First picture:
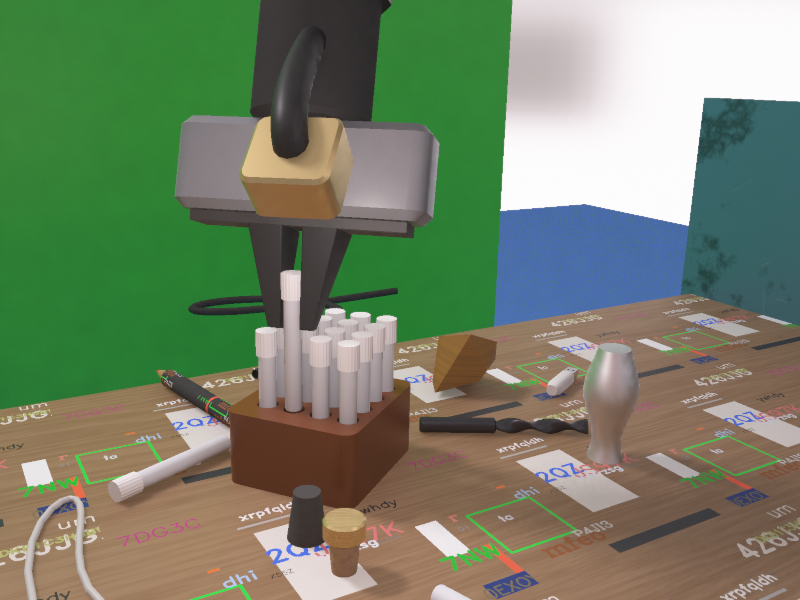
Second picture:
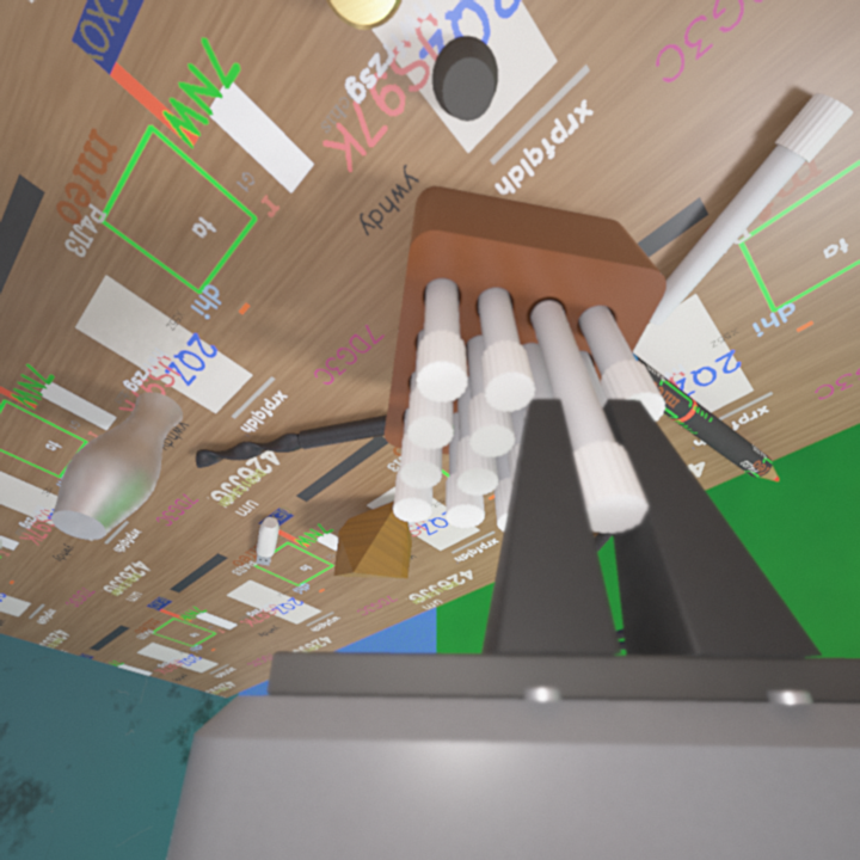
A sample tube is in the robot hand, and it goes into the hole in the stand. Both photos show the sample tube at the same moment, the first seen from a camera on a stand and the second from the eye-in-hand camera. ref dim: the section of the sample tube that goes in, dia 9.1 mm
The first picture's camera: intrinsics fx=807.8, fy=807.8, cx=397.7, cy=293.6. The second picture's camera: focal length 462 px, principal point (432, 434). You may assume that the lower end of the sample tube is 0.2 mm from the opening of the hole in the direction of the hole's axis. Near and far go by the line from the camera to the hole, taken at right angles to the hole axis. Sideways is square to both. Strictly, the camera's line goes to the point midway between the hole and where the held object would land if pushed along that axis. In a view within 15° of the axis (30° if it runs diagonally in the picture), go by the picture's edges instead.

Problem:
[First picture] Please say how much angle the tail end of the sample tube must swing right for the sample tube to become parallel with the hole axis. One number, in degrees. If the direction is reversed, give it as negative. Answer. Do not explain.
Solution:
0
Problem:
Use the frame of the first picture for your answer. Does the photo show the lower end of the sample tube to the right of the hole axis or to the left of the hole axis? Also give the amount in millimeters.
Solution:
left, 0.1 mm
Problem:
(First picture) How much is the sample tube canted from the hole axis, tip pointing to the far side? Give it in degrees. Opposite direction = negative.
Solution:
0
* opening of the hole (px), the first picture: (294, 408)
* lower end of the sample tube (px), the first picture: (293, 408)
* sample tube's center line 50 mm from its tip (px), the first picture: (292, 317)
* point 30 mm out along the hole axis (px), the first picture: (293, 354)
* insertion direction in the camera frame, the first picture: [-0.02, 0.96, 0.26]
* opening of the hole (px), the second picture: (546, 315)
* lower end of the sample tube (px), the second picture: (546, 313)
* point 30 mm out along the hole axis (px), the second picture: (566, 374)
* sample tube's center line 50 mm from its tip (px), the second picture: (585, 427)
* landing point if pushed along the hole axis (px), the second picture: (546, 313)
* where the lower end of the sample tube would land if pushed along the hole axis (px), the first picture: (293, 409)
